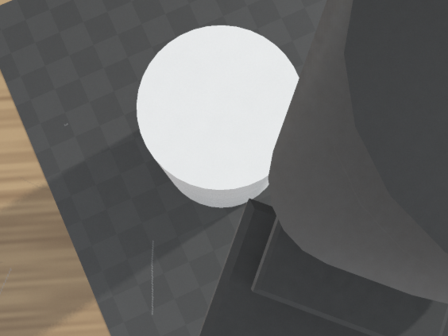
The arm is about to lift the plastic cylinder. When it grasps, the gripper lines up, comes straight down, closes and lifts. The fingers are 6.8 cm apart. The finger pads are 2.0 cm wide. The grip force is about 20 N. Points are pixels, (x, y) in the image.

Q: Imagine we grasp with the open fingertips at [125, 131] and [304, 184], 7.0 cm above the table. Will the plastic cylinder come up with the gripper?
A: Yes.
